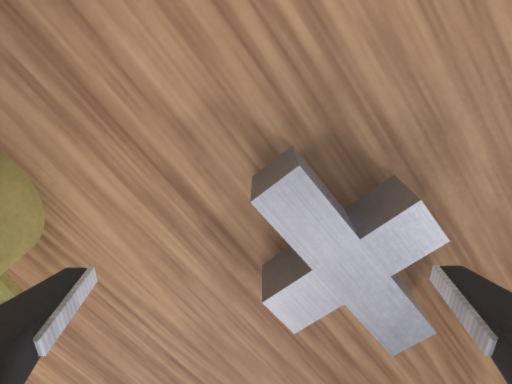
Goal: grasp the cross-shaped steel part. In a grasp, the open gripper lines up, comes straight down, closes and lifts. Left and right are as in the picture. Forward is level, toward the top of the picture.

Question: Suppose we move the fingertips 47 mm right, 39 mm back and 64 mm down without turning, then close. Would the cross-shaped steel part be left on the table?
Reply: No.
